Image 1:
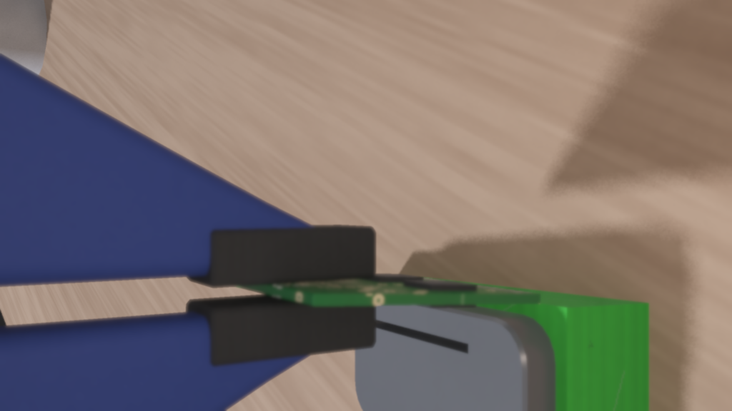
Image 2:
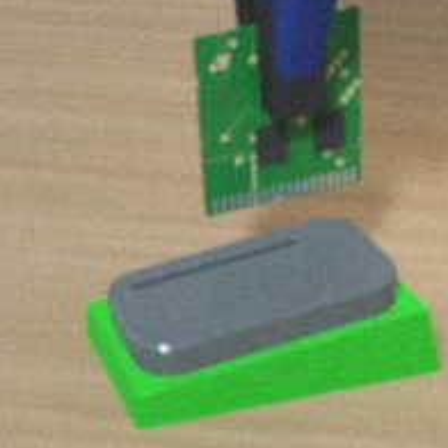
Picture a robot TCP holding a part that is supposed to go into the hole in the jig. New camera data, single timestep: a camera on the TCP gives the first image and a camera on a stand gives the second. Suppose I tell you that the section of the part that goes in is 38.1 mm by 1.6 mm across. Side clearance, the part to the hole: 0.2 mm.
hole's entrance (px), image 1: [411, 333]
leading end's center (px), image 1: [463, 287]
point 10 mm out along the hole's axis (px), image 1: [371, 337]
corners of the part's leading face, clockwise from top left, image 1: [403, 274], [541, 293], [540, 303], [402, 282]
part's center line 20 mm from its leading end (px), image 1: [373, 286]
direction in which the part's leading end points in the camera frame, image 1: [0.83, 0.07, 0.55]
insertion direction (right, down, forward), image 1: [0.86, 0.00, 0.51]
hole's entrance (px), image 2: [214, 264]
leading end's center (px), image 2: [284, 197]
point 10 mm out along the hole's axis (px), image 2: [211, 225]
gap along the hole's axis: 4 mm
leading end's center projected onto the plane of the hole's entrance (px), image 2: [284, 211]
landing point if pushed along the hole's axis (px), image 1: [478, 286]

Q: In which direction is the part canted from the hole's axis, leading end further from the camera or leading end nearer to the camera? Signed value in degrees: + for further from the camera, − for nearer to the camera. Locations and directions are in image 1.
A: 3

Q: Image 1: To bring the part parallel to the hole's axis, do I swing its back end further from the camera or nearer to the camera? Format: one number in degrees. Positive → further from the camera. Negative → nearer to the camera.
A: 3

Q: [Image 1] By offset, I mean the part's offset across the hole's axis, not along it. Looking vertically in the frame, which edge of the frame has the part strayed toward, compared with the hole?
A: The top edge

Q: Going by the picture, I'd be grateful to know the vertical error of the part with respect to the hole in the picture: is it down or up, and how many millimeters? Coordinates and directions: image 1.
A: Up, 8 mm

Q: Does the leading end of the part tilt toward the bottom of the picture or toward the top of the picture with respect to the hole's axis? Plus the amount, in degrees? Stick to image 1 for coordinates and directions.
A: 3° down

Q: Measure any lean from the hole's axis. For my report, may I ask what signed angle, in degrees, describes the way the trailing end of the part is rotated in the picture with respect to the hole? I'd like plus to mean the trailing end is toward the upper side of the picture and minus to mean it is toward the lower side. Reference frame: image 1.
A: +3°

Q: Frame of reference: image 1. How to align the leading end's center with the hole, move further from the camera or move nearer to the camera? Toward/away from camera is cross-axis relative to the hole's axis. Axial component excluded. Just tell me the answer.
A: further

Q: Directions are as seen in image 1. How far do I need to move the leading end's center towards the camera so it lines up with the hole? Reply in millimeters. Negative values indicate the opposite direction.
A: -24
